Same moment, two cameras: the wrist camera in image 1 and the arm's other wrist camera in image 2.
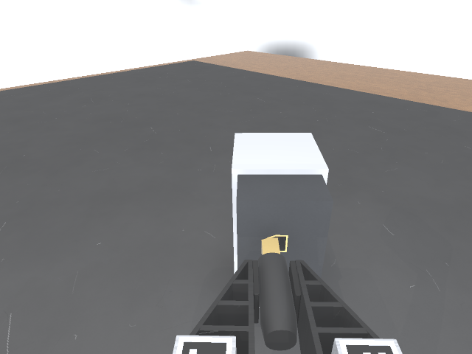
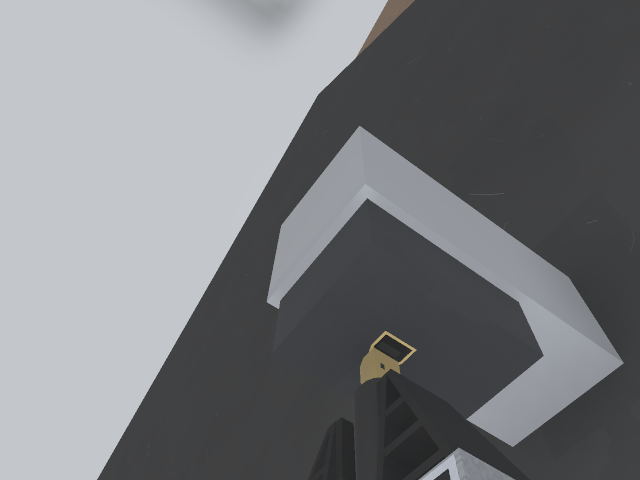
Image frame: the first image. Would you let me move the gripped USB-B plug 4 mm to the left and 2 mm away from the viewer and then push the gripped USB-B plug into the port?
Not yet. That move goes the wrong way. Shift the gripped USB-B plug 4 mm to the right and 2 mm away from the viewer. Then slide it straight in.
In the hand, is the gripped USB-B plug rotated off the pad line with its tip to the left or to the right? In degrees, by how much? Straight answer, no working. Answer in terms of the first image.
left, 1°
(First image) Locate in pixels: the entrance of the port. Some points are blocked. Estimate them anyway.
(277, 243)
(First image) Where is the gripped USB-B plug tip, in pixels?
(269, 244)
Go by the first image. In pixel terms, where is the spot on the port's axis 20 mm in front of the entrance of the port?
(281, 276)
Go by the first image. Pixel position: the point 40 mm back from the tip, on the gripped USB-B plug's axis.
(278, 322)
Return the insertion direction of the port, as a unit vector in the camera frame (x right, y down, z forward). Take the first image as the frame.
[0.03, -0.49, 0.87]
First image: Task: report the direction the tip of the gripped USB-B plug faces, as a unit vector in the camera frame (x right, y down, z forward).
[0.01, -0.49, 0.87]
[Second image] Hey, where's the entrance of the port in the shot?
(389, 351)
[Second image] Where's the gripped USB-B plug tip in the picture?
(377, 363)
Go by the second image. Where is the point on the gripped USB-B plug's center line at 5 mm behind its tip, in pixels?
(378, 376)
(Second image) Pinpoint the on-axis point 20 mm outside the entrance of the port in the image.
(396, 410)
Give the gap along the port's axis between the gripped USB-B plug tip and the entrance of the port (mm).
2 mm
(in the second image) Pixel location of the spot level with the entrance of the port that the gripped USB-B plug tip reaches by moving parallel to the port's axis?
(376, 358)
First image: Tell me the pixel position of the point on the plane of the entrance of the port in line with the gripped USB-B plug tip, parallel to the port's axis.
(269, 241)
